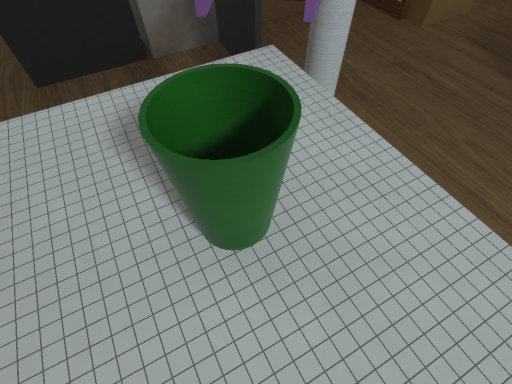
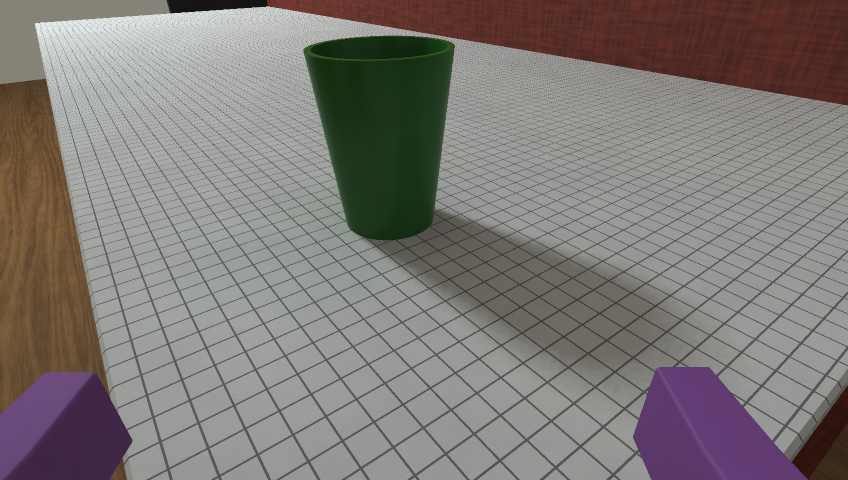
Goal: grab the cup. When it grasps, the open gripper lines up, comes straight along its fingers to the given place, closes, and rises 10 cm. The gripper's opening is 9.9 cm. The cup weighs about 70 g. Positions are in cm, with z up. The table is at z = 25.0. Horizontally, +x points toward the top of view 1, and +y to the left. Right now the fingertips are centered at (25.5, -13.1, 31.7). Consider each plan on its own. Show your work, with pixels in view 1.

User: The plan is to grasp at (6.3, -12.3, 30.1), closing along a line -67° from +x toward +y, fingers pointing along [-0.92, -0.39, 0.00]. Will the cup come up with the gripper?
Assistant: Open fingertips: (160, 191) and (309, 144)
Their height above the table: 5.1 cm
Way in: clear.
The fingers overlap it by 3.1 cm from their tips.
Width at the pads: 6.6 cm
Once gripped, the pads press on it about 10° from head-on.
Weight: about 70 g
Center of mass: (229, 176)
The pads can hold that.
Answer: Yes

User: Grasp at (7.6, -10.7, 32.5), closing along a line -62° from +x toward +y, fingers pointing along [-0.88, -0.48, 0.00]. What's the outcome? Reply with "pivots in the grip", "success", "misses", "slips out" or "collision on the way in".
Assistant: Open fingertips: (125, 151) and (282, 96)
Their height above the table: 7.5 cm
Way in: clear.
The fingers overlap it by 1.5 cm from their tips.
They meet a corner or a slope.
That's too steep for friction to hold.
Answer: slips out
